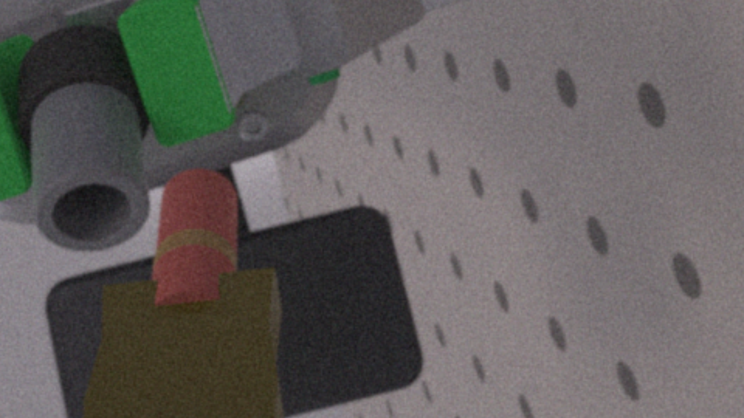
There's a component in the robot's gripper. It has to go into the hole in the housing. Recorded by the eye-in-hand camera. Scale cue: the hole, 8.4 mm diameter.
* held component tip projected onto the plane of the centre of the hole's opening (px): (188, 139)
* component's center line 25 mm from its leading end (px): (186, 401)
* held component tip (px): (199, 197)
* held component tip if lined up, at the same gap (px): (97, 274)
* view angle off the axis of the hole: 45°
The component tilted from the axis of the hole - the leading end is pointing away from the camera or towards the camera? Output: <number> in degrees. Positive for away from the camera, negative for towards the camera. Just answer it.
6
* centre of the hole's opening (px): (92, 213)
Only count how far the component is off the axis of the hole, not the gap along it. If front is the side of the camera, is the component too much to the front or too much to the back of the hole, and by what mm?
Too much to the front, 8 mm.
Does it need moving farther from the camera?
Yes.
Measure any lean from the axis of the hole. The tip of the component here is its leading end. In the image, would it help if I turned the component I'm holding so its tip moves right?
No
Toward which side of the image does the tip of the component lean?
Right
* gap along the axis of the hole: 9 mm
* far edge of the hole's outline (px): (97, 240)
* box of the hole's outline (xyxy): [52, 184, 131, 241]
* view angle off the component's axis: 39°
